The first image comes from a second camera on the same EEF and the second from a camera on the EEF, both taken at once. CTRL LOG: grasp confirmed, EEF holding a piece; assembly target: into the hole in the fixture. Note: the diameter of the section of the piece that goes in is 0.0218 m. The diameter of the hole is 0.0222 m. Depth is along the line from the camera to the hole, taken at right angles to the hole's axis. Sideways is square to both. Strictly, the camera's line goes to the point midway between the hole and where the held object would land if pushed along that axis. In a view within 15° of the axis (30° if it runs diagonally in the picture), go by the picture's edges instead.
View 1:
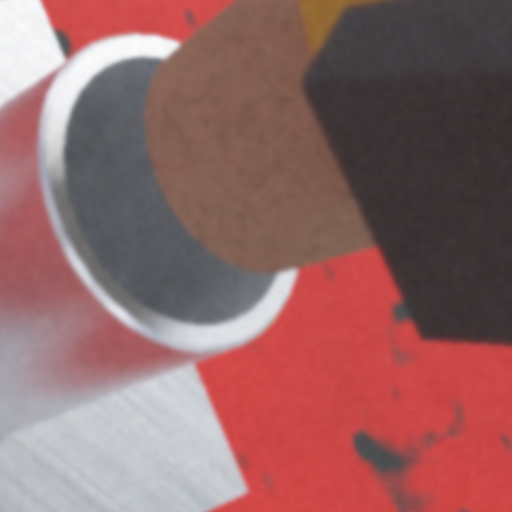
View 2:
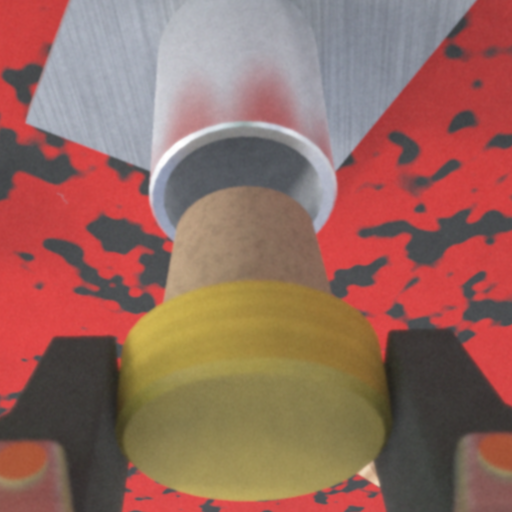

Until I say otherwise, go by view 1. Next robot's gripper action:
It's lined up and straight, so slide it straight in.
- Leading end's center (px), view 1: (244, 153)
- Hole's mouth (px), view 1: (178, 188)
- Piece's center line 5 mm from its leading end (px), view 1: (294, 127)
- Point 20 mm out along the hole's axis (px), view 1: (379, 84)
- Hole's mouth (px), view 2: (242, 201)
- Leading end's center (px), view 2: (244, 239)
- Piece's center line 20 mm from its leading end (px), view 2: (249, 361)
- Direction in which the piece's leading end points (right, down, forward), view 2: [-0.01, -0.81, 0.58]
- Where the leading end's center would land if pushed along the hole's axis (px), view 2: (243, 201)
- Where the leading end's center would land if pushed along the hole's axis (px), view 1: (177, 188)
